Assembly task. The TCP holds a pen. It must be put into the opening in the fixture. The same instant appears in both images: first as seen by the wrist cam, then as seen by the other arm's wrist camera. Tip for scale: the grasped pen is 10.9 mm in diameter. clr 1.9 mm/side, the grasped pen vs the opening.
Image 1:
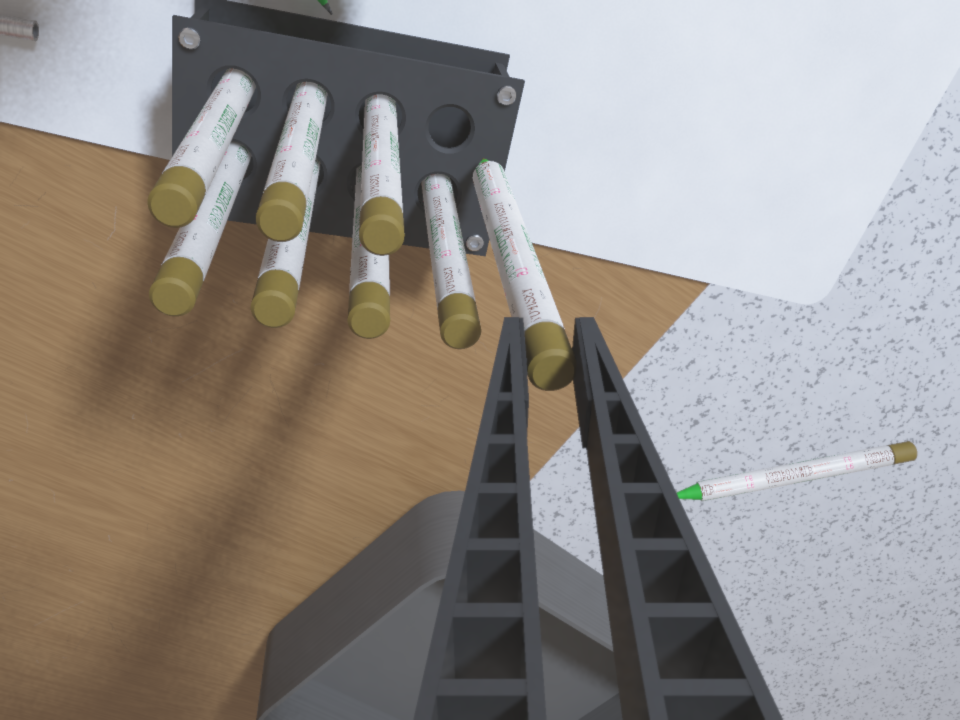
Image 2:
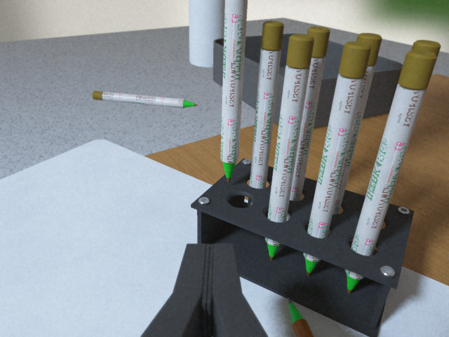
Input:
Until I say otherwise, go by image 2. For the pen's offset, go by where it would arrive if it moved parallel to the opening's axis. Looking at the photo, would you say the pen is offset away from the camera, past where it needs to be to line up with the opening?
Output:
Yes
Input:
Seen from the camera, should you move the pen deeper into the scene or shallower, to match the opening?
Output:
Shallower
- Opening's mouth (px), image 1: [450, 129]
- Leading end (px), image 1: [483, 159]
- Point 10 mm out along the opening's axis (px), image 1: [452, 138]
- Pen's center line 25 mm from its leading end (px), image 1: [491, 185]
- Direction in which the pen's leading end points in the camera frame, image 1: [-0.11, -0.54, 0.83]
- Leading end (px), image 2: [228, 182]
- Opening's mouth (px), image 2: [240, 199]
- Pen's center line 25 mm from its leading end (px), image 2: [230, 147]
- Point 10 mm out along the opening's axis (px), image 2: [241, 185]
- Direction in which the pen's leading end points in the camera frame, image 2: [-0.03, 0.86, 0.51]
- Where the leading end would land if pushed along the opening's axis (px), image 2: [228, 186]
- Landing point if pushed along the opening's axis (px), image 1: [482, 156]
